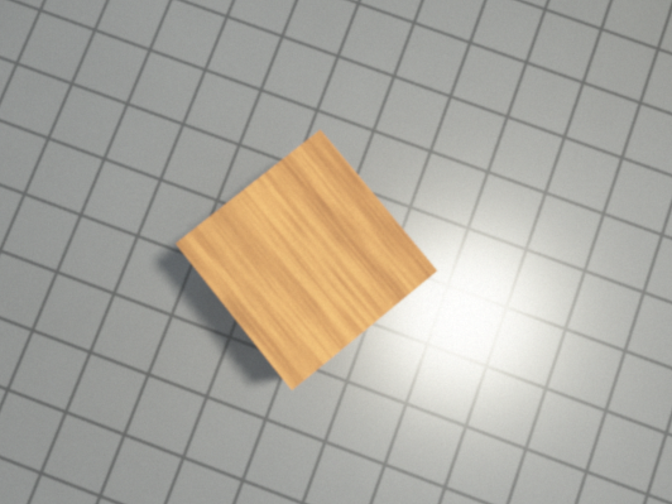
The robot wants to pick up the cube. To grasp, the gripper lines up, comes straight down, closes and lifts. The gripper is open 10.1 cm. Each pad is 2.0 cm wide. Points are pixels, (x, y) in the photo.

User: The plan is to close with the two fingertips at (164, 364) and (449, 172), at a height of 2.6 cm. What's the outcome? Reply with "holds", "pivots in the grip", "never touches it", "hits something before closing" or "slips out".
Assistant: holds
